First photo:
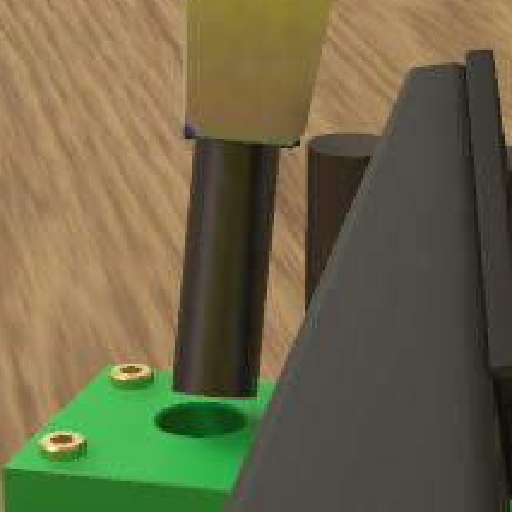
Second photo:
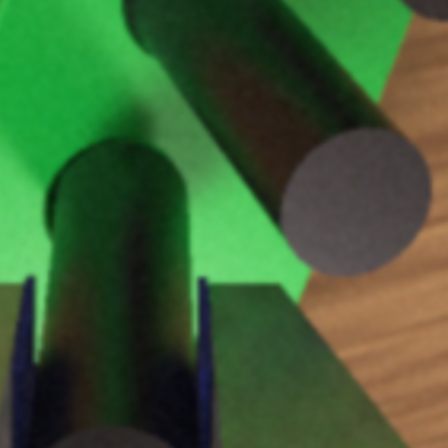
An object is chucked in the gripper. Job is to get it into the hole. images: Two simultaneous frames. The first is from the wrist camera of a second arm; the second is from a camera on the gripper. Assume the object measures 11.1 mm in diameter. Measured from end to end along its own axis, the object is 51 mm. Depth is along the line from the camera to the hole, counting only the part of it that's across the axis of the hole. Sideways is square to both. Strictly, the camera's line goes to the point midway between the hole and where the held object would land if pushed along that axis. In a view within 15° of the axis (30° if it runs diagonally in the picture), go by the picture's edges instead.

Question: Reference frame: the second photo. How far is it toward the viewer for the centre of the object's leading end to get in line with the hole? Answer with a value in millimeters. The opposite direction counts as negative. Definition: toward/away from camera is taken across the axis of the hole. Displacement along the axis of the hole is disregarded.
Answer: -1.5
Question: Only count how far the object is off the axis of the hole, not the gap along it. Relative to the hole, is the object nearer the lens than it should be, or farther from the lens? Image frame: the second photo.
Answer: Nearer
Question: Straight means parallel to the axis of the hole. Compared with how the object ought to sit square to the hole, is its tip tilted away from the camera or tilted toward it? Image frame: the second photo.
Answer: Away from the camera
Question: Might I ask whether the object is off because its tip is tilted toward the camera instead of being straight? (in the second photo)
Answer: No
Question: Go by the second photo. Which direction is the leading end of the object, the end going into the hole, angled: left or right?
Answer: right
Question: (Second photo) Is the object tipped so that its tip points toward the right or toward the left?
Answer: Its tip points toward the right.
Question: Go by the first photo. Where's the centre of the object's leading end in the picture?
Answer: [214, 393]
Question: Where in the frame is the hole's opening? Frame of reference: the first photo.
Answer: [201, 419]
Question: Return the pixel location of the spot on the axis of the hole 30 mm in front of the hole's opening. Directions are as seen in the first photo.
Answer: [200, 198]
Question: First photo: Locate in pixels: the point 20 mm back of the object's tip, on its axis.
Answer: [228, 240]
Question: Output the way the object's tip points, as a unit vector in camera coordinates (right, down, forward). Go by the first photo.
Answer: [-0.09, 1.00, 0.00]
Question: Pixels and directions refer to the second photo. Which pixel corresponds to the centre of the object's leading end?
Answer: [123, 204]
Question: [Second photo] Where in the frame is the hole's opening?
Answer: [113, 202]
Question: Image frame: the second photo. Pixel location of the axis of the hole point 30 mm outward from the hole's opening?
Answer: [219, 386]
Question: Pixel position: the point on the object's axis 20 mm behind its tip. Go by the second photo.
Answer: [119, 302]
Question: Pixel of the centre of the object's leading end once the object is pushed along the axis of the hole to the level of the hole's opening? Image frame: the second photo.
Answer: [112, 185]
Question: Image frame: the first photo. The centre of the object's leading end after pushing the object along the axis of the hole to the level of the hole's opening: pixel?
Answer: [214, 418]
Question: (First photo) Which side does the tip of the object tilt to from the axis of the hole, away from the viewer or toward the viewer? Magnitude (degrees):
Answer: Toward, 16 deg
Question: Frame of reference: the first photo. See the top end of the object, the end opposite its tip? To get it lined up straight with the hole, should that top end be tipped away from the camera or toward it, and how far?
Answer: Toward the camera, 16 degrees.
